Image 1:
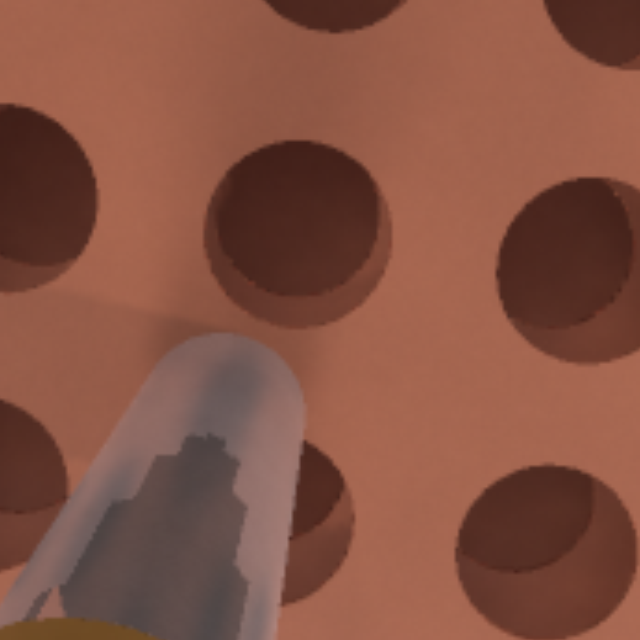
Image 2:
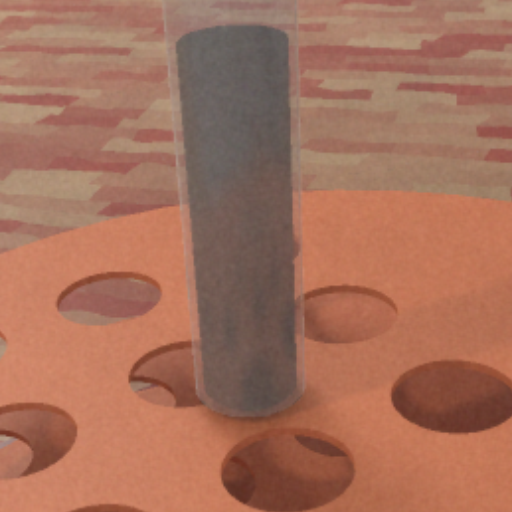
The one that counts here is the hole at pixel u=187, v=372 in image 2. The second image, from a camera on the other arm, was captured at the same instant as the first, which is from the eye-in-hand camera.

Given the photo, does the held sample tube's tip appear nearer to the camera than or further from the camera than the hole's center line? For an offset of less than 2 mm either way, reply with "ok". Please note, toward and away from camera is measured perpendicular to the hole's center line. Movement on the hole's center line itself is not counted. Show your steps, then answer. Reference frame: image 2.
Image 2: tip at (250, 390), hole at (187, 372)
Image 1: tip at (223, 412), hole at (262, 520)
Let g be the gap along the axis, d the offset away from image 2's camera, and s the offset to the right in image 2
s ≈ 12.8 mm
In image 2 it looks -5.2 mm out along the axis: 0.83 g + 0.55 d - 0.02 s = -5.2
In image 1 it looks -14.0 mm out along the axis: 0.27 g + 0.84 d - 0.47 s = -14.0
Solving: g = 0.4 mm, d = -9.6 mm
Answer: nearer
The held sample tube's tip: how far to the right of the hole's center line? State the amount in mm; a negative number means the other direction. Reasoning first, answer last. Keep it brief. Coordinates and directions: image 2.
Tip at (250, 390), hole at (187, 372)
Gap along the axis ≈ 0.5 mm
Pushed straight in, it lands at (251, 392)
Its miss has a component of 61.0 px to the right
Scale that way ≈ 4.77 px/mm
Offset = 61.0 / 4.77 = 12.8 mm
Answer: +12.8
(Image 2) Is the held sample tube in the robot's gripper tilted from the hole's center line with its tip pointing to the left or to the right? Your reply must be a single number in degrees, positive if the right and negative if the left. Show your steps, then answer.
Tip at (250, 390)
50 mm back along its center line: (238, 155)
If it were straight, that would be at (232, 159)
The difference has a component of 6.5 px to the right
At about 5.6 px/mm, that's 6.5 / 5.6 = 1.2 mm
Its back end leans asin(1.2 / 50) = 1° that way, so its tip points to the left
Answer: -1
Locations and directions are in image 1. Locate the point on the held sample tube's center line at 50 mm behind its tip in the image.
(183, 518)
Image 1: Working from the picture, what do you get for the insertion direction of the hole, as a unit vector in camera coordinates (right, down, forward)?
[0.00, -0.16, 0.99]
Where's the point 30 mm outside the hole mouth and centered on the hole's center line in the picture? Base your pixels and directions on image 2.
(172, 245)
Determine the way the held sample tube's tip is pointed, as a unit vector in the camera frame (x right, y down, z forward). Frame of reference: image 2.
[0.06, 0.81, 0.58]
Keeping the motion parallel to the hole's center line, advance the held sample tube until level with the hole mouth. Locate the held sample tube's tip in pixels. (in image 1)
(223, 412)
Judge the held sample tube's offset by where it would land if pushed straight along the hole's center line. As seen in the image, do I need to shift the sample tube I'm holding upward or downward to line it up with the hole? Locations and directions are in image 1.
downward
